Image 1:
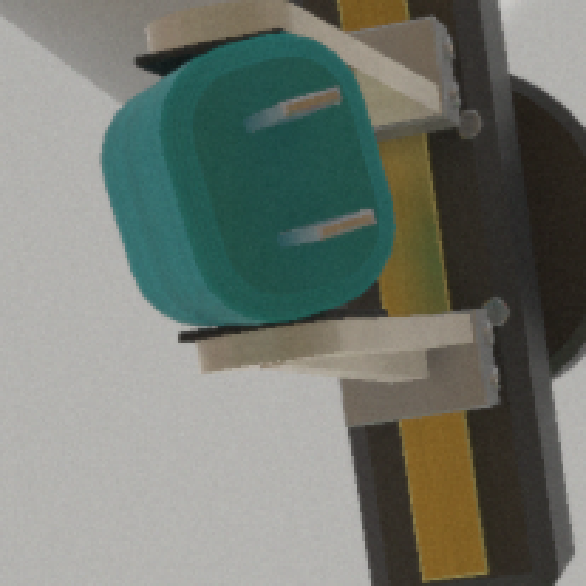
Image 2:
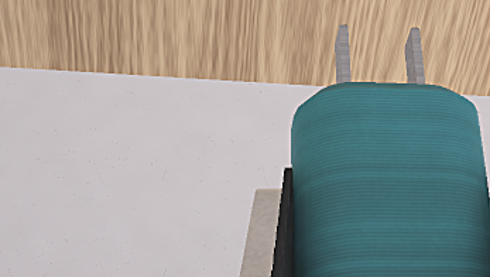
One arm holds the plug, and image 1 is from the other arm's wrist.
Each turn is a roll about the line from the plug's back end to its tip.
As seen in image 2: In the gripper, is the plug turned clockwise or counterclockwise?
clockwise
